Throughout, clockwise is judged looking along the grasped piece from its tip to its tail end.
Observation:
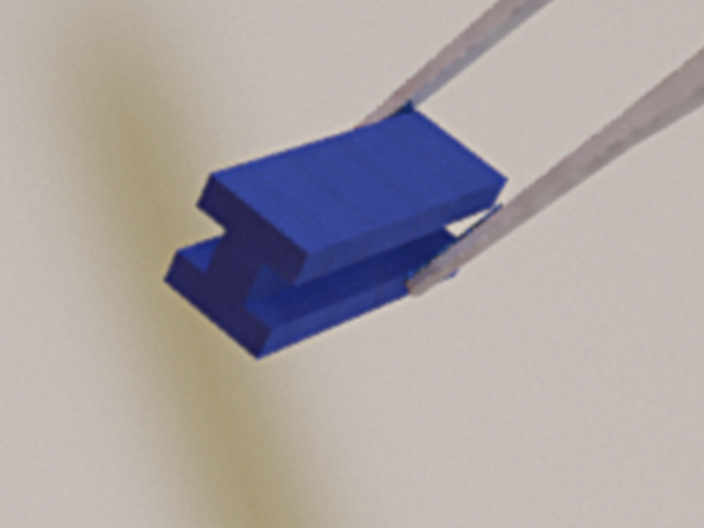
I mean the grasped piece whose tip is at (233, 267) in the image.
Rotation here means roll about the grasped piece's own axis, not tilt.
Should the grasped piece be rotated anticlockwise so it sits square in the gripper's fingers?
no
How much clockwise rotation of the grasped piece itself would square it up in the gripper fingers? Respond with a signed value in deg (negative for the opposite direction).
+8
